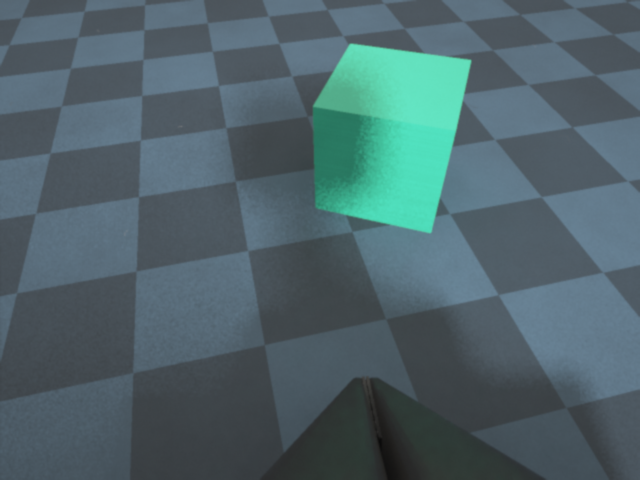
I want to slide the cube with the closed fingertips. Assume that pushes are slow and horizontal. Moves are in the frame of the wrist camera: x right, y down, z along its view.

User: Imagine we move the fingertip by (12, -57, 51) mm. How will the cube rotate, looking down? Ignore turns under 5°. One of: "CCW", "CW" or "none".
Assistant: none

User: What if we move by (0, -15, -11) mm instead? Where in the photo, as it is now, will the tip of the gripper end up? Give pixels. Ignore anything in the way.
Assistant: (370, 358)

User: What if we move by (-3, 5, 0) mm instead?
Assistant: (352, 432)

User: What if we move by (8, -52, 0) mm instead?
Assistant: (400, 186)

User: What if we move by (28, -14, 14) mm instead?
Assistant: (468, 338)

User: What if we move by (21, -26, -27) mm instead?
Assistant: (498, 317)
